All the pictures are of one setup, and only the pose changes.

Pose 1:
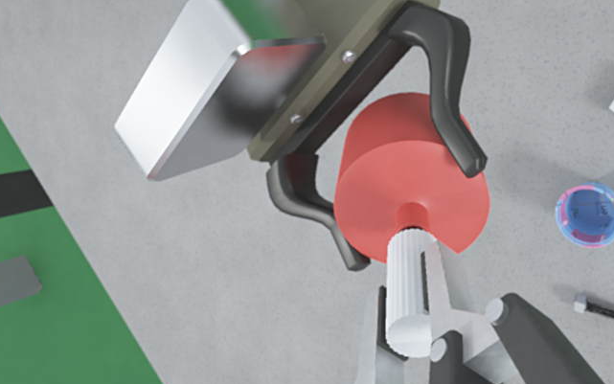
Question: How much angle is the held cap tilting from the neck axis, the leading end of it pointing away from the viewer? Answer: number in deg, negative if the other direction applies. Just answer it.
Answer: 0.0
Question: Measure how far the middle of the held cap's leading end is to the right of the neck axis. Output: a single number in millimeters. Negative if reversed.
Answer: 0.0
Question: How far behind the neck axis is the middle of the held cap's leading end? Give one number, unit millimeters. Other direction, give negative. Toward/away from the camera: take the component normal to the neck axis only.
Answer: 0.0
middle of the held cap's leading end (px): (413, 249)
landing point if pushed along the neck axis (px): (413, 237)
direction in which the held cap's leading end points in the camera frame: [0.00, -0.44, 0.90]
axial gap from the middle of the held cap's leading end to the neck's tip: 5.1 mm

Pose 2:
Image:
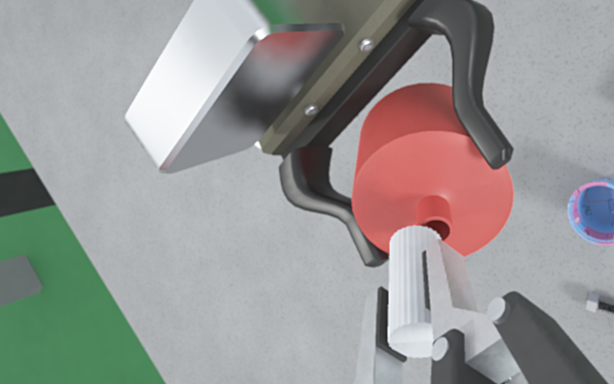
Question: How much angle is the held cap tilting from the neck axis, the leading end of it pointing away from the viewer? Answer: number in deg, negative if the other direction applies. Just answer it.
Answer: -7.5
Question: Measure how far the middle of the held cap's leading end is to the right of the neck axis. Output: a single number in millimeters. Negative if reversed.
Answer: -6.1
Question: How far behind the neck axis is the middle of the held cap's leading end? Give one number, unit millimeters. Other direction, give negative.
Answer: 2.8
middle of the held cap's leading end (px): (415, 243)
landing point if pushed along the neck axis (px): (415, 239)
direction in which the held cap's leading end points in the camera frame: [0.00, -0.55, 0.83]
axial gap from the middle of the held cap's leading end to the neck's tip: 1.6 mm

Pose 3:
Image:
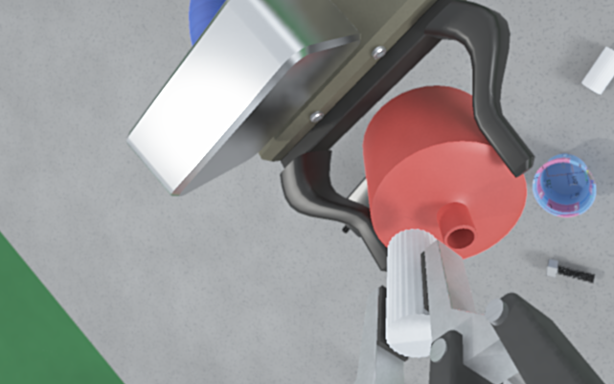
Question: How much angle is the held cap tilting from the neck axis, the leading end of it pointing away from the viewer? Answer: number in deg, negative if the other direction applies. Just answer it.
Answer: 6.0
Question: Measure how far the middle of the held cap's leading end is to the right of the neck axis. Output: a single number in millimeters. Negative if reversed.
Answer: -14.5
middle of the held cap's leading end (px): (413, 249)
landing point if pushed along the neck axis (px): (412, 245)
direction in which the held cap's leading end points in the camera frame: [0.00, -0.44, 0.90]
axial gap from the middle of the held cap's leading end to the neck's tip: 1.6 mm

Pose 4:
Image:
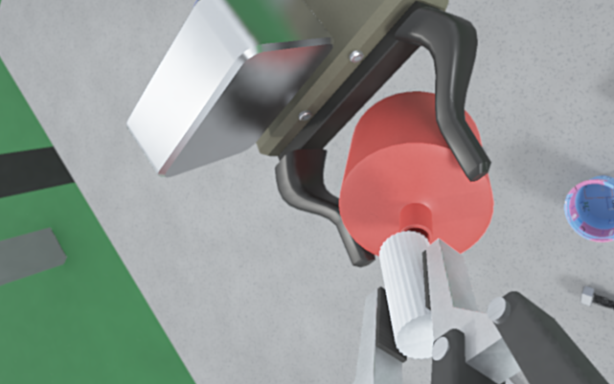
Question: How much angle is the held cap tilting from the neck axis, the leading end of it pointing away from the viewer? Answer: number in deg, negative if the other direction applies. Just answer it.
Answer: 2.8
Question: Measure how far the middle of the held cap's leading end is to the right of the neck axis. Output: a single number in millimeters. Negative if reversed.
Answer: -3.3
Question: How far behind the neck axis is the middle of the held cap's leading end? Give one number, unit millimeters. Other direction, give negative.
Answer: -1.2
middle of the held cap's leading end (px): (404, 251)
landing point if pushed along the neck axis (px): (405, 235)
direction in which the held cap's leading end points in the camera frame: [-0.16, -0.42, 0.89]
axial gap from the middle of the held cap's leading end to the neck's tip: 7.0 mm

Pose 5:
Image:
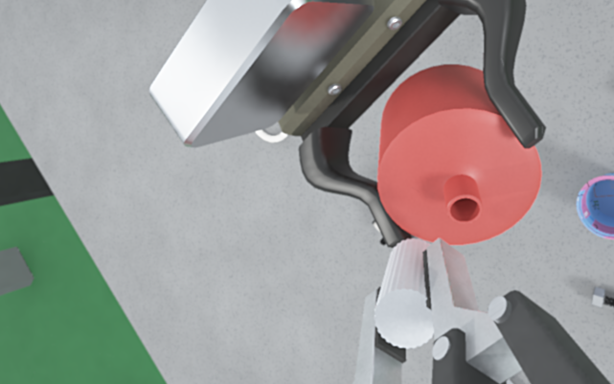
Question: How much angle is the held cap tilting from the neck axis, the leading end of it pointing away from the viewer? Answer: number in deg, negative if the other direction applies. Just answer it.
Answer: 19.1
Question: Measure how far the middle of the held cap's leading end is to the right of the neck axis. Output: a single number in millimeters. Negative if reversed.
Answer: -16.5
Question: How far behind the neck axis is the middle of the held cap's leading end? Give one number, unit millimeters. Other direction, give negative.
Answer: 14.8
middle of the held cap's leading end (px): (414, 262)
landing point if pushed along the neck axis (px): (414, 254)
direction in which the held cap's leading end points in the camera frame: [0.11, -0.13, 0.99]
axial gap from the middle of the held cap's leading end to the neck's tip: 3.6 mm

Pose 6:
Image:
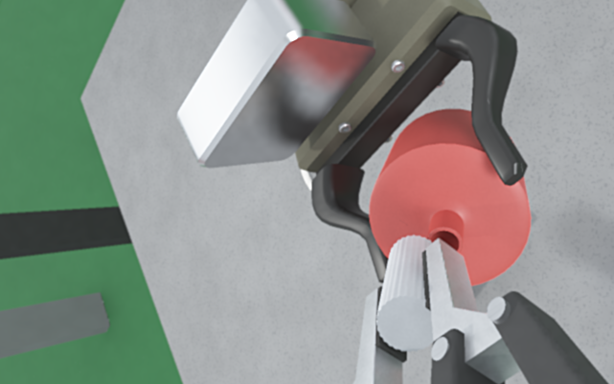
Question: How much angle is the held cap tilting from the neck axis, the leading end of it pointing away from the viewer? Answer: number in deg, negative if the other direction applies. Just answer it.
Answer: 5.2
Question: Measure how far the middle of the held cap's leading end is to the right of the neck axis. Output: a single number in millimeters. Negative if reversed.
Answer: -7.9
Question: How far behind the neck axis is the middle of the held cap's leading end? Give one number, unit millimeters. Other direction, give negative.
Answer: 6.6
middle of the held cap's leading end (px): (414, 258)
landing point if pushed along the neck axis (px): (415, 256)
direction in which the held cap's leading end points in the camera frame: [0.09, -0.21, 0.97]
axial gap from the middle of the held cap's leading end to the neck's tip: 1.0 mm

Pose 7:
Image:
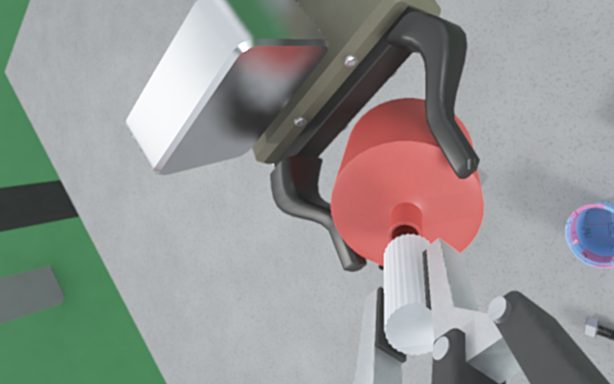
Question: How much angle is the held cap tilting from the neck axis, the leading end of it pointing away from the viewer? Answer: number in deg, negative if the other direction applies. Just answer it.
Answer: 6.9
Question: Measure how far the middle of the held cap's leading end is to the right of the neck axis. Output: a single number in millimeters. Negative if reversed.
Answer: 1.6
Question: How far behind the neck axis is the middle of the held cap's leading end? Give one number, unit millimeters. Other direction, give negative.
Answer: 1.6
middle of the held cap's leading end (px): (409, 256)
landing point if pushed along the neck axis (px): (410, 240)
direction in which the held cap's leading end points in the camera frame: [-0.03, -0.28, 0.96]
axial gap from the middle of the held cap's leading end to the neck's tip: 7.5 mm

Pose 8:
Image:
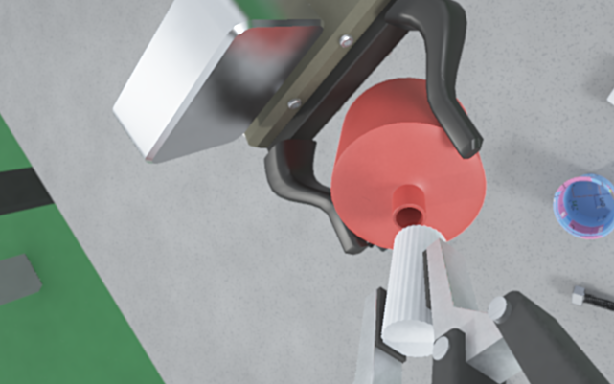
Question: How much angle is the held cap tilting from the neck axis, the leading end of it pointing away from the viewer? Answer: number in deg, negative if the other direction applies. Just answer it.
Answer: -6.1
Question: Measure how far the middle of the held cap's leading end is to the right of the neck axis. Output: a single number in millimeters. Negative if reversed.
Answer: 3.0
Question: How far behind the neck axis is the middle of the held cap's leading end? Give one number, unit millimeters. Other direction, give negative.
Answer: 2.6
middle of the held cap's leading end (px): (420, 243)
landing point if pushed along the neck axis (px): (419, 224)
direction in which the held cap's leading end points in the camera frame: [0.10, -0.53, 0.84]
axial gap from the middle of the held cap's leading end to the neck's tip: 8.7 mm
